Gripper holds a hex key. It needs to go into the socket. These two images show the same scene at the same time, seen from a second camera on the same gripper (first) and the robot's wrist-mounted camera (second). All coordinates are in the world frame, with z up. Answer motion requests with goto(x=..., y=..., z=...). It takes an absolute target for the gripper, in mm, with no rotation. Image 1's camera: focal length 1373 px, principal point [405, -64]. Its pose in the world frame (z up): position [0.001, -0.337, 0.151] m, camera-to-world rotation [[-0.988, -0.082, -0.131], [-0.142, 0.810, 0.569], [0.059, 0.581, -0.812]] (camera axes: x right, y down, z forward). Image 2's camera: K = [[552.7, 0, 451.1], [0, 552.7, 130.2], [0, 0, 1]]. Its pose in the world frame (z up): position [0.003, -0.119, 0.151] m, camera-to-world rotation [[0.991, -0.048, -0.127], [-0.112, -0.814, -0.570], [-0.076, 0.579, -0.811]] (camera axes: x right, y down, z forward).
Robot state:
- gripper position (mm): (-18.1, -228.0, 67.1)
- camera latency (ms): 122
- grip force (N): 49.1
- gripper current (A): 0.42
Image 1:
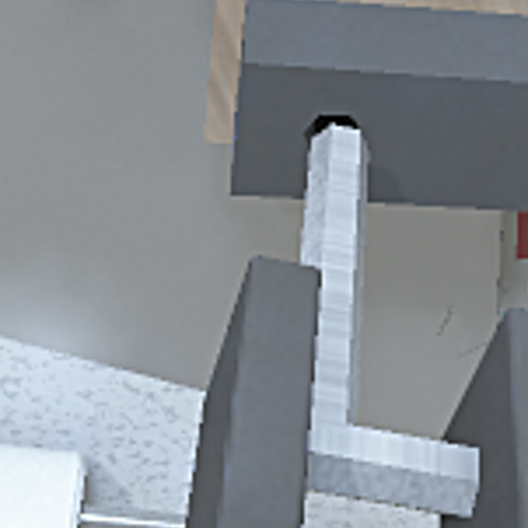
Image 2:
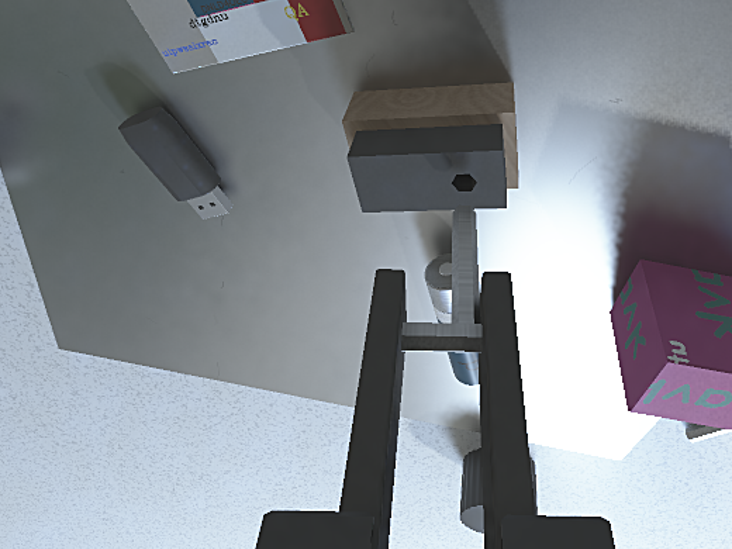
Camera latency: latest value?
122 ms
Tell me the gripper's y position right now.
-228.0 mm
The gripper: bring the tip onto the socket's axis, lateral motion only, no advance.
goto(x=-18.0, y=-222.9, z=67.1)
